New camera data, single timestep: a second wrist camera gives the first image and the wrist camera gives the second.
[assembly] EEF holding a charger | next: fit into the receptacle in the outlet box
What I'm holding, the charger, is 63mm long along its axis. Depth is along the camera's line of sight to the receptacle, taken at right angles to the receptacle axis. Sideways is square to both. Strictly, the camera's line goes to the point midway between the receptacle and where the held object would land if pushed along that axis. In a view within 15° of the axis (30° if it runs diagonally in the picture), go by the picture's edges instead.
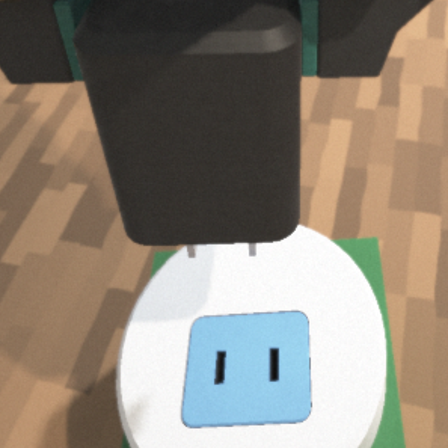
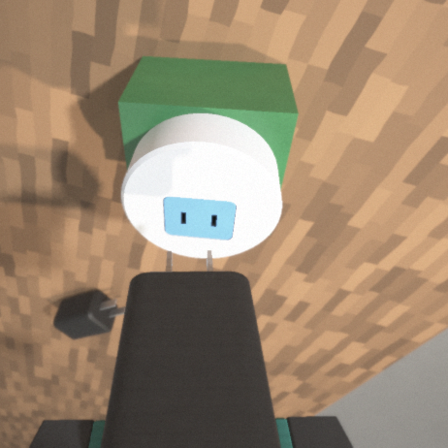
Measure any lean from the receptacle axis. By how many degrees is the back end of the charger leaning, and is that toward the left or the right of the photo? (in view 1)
10°, toward the right.

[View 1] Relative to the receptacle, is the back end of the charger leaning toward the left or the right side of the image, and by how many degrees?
Toward the right side, 10 degrees

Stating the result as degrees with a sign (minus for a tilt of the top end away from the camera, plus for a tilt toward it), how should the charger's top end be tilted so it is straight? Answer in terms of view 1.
+5°

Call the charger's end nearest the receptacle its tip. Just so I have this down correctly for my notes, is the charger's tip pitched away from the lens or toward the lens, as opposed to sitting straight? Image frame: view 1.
Toward

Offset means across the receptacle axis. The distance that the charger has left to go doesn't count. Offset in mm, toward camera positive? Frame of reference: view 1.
-13.3 mm
